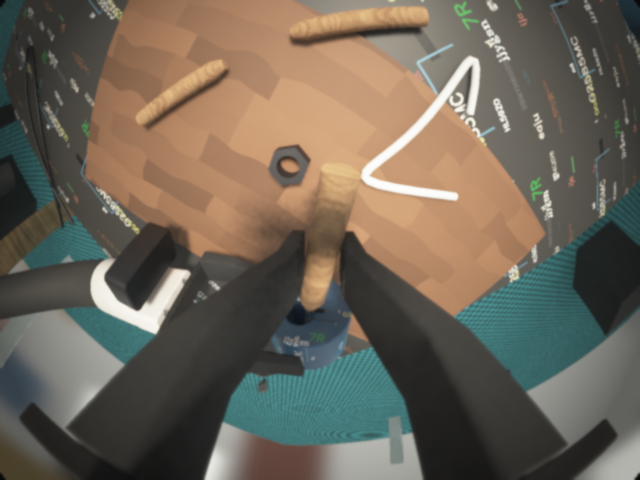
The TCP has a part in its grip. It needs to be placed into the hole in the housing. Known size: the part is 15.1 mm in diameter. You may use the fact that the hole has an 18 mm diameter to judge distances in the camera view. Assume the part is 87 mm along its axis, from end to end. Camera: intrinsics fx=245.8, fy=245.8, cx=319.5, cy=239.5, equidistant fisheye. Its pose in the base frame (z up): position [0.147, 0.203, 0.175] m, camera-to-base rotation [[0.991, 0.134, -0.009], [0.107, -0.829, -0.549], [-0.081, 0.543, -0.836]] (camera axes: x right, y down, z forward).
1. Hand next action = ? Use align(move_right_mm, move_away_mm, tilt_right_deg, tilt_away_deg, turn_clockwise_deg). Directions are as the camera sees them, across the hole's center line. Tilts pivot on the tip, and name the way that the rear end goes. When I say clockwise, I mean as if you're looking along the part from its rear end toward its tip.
align(-6.5, -2.2, -9, 2, 0)
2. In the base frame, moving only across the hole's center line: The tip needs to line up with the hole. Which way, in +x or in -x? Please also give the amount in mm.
5.9 mm -x
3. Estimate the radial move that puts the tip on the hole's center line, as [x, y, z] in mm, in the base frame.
[-5.9, -1.0, 3.3]
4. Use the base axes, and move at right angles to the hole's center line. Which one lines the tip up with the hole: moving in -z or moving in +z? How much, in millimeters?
3.3 mm +z
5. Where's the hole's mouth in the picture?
(299, 311)
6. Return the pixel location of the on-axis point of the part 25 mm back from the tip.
(316, 280)
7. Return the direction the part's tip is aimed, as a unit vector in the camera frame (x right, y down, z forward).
[-0.16, 0.74, 0.66]
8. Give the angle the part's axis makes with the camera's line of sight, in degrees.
34
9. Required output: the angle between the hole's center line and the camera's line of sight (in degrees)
33
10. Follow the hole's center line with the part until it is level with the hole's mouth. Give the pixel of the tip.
(310, 307)
